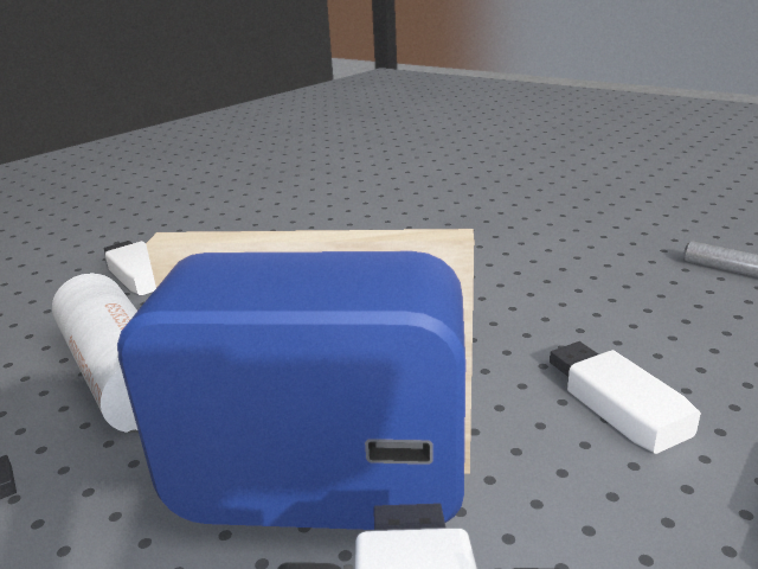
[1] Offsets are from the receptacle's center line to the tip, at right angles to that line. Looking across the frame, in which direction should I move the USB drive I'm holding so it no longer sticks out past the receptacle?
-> To the left.
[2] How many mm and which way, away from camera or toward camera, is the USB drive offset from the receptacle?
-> 1.9 mm toward the camera.
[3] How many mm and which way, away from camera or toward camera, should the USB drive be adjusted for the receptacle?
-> 1.9 mm away from the camera.
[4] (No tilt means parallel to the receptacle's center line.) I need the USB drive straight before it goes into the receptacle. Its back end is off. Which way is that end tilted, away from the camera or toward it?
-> Toward the camera.
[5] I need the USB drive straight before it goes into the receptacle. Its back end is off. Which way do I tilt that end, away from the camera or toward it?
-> Away from the camera.
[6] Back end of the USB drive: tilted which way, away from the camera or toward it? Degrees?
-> Toward the camera, 16°
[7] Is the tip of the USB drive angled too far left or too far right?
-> Too far left
